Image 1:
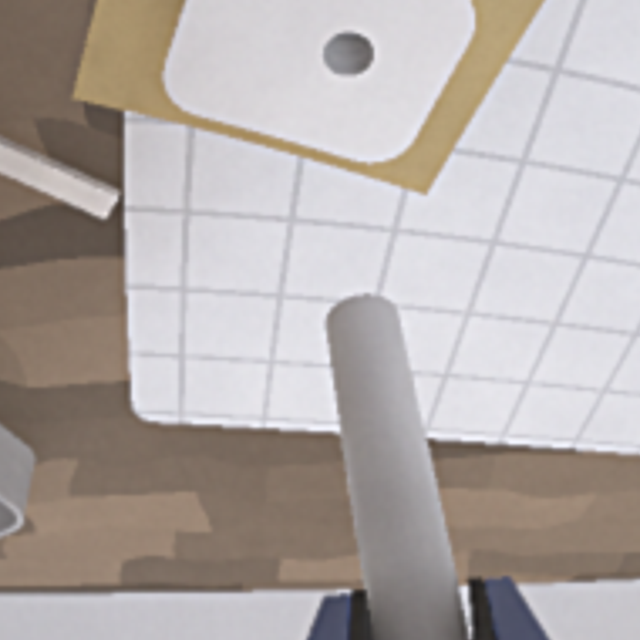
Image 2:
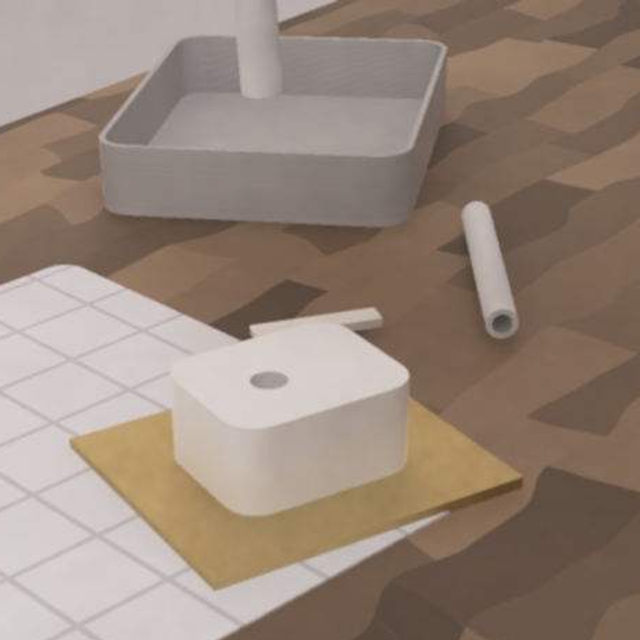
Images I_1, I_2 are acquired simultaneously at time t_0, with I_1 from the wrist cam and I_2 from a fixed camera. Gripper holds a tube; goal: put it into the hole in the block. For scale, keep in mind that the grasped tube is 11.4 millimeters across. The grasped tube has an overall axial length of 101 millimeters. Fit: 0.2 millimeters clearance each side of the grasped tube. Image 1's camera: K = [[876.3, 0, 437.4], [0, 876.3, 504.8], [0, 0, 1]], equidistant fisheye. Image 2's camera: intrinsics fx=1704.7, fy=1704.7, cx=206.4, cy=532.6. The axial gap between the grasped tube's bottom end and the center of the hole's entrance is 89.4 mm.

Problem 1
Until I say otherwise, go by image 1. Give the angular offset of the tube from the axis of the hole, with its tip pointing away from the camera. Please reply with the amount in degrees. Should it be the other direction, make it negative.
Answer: 0

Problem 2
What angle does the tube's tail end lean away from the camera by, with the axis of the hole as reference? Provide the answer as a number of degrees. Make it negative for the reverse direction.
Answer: 0
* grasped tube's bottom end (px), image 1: (362, 321)
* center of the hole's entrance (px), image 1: (348, 54)
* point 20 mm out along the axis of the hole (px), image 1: (350, 96)
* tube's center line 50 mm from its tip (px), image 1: (416, 615)
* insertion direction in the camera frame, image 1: [-0.10, -0.83, 0.55]
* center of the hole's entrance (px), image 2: (269, 380)
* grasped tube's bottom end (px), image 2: (262, 90)
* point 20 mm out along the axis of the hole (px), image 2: (267, 320)
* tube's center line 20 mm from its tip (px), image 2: (256, 18)
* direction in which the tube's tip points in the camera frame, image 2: [0.10, 0.80, 0.59]
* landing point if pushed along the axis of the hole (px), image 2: (269, 380)
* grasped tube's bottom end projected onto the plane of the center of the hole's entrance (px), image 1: (348, 54)
